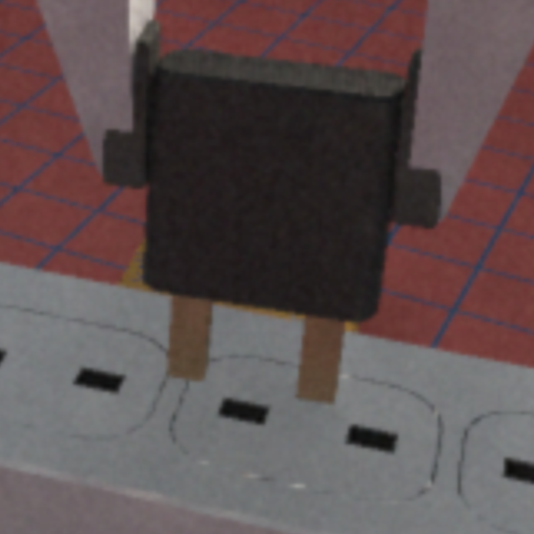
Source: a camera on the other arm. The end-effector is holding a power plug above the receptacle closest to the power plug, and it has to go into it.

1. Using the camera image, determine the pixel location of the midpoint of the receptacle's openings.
[307, 424]
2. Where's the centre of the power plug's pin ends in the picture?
[250, 386]
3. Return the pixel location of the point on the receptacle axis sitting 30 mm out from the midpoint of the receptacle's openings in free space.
[331, 273]
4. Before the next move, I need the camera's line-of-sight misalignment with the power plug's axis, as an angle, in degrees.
60.3°
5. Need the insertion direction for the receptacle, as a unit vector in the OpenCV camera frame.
[-0.04, 0.86, 0.51]
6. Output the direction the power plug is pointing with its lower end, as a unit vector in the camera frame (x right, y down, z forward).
[-0.02, 0.90, 0.44]
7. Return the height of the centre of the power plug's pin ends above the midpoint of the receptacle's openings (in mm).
7 mm
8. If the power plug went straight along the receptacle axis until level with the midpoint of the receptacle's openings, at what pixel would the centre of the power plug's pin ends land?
[246, 419]
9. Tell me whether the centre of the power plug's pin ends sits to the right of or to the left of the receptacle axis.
left
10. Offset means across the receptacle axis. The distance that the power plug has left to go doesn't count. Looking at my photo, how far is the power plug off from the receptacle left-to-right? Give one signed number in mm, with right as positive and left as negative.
-10 mm
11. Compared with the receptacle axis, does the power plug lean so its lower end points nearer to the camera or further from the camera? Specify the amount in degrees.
nearer, 4.1°
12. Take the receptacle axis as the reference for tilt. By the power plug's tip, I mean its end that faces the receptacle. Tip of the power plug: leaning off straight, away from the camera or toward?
Toward
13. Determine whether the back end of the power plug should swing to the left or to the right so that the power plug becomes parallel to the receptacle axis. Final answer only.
right
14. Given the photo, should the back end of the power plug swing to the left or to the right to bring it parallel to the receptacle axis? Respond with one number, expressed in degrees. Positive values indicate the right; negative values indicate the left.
2.2
